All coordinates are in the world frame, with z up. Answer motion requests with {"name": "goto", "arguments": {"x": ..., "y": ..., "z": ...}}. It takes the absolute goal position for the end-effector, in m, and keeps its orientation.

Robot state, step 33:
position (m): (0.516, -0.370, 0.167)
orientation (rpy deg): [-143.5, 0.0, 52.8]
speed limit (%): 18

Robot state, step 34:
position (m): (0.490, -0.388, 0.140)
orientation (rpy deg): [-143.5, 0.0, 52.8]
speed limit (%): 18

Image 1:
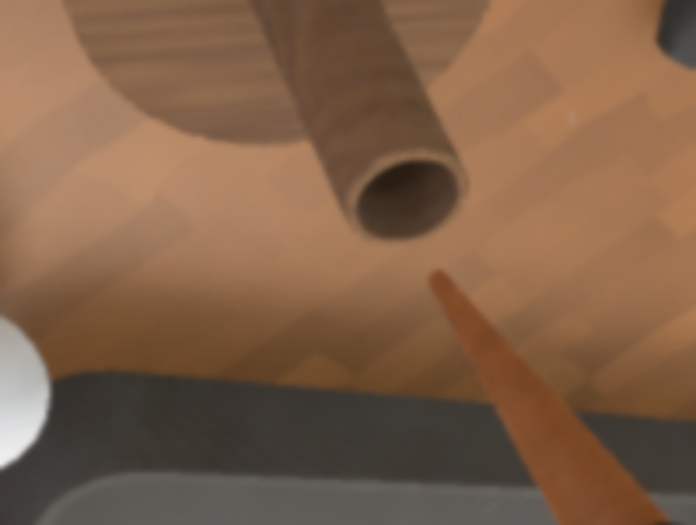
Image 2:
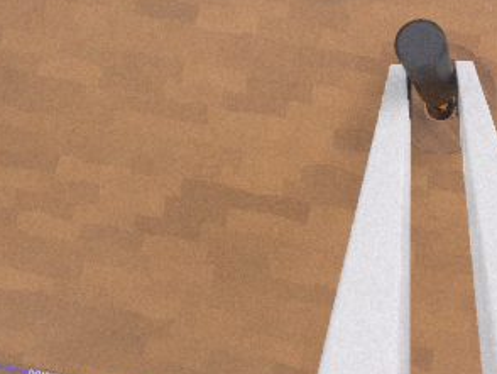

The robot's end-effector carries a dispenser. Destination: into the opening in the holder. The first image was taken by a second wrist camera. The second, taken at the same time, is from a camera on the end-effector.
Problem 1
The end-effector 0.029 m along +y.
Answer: {"name": "goto", "arguments": {"x": 0.490, "y": -0.359, "z": 0.140}}
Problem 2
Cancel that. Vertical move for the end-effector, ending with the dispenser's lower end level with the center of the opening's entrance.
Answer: {"name": "goto", "arguments": {"x": 0.490, "y": -0.388, "z": 0.129}}
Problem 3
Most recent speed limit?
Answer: 18%
